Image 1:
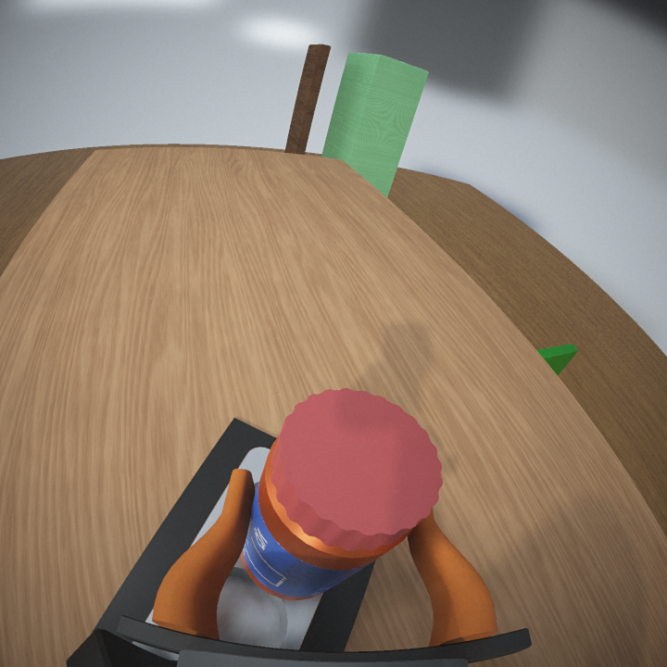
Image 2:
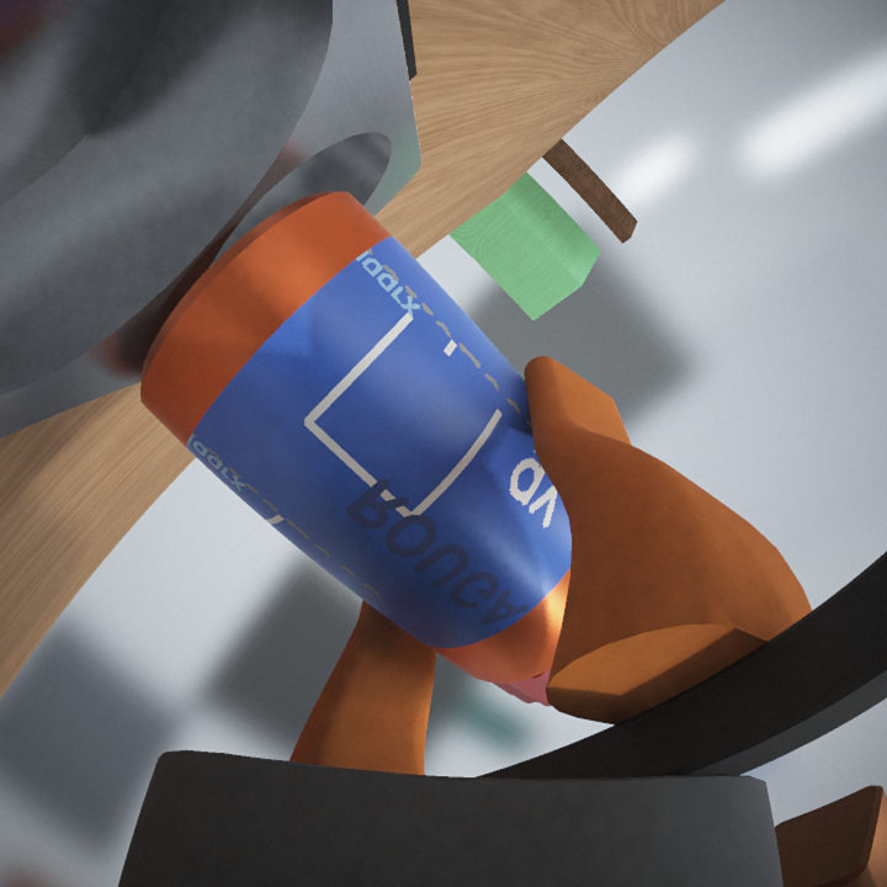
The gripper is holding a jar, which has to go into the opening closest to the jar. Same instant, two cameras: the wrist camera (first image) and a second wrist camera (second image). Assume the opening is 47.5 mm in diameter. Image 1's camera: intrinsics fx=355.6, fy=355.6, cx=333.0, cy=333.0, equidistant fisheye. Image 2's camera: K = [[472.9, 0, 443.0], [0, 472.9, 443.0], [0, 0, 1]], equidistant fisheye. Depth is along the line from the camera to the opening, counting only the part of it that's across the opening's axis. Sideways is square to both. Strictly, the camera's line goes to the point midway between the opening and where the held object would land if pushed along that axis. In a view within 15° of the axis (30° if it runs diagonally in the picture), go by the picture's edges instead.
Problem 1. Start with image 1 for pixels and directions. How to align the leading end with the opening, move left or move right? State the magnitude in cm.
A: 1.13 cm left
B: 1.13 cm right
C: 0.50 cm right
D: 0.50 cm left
A
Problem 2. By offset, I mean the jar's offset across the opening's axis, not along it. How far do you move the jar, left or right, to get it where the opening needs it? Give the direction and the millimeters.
11.3 mm left
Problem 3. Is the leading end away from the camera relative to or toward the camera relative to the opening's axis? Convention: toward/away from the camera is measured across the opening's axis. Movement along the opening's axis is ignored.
toward
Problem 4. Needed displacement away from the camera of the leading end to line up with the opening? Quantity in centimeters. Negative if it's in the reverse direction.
1.08
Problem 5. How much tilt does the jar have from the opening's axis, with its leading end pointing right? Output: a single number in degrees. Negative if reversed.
-2.5
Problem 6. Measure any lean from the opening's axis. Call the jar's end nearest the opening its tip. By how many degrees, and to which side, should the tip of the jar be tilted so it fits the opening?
2.5° to the right
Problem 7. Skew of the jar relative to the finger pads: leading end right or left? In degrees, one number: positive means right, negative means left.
-16.1
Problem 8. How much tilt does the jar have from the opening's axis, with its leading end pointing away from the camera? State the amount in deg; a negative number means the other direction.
-4.6
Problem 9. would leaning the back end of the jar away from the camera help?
no
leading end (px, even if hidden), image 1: [291, 552]
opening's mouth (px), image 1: [278, 523]
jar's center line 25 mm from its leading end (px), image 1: [305, 535]
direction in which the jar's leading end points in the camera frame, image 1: [-0.30, 0.76, 0.58]
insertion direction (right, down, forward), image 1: [-0.23, 0.73, 0.64]
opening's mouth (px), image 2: [296, 237]
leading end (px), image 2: [239, 291]
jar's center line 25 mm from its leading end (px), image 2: [347, 399]
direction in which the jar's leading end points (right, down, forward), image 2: [-0.67, -0.68, -0.30]
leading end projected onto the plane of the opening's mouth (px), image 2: [231, 283]
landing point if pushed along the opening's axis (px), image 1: [291, 553]
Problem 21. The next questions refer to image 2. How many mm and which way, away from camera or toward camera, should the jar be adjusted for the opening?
8.5 mm away from the camera.
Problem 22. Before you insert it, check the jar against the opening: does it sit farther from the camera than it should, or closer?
Closer
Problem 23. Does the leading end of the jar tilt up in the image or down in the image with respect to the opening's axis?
up
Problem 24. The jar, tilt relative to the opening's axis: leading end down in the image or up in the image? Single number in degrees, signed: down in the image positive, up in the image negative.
-1.5
